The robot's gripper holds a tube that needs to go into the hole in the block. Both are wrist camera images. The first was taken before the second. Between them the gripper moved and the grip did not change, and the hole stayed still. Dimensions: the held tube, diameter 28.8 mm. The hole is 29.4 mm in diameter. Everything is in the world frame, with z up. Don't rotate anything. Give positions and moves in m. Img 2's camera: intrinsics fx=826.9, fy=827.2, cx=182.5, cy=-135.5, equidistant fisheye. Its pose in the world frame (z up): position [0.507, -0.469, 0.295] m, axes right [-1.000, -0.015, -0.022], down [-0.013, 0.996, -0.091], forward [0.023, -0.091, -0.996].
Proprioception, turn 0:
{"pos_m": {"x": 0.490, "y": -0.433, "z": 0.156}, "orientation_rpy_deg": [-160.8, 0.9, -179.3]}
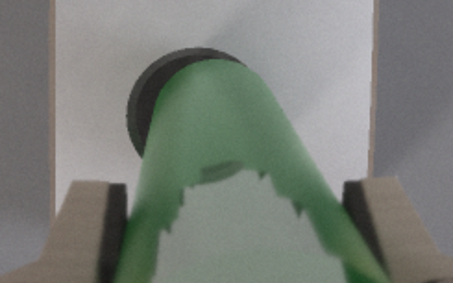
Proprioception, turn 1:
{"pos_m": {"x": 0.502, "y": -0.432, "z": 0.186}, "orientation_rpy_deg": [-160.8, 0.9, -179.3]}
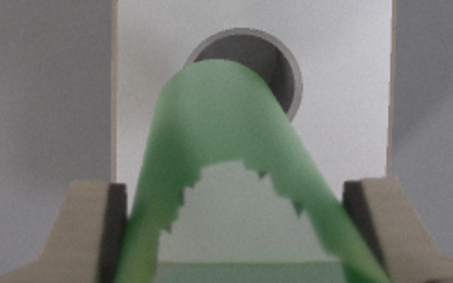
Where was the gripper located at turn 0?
{"x": 0.490, "y": -0.433, "z": 0.156}
